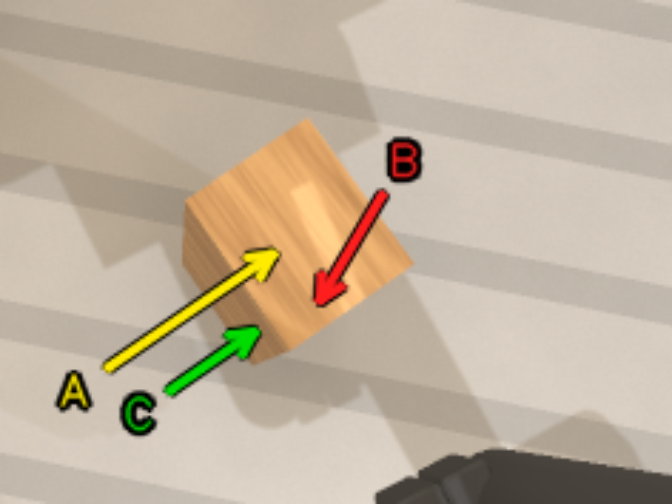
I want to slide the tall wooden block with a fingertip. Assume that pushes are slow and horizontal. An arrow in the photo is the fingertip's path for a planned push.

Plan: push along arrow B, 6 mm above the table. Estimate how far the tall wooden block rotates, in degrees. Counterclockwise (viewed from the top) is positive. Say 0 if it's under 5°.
-27
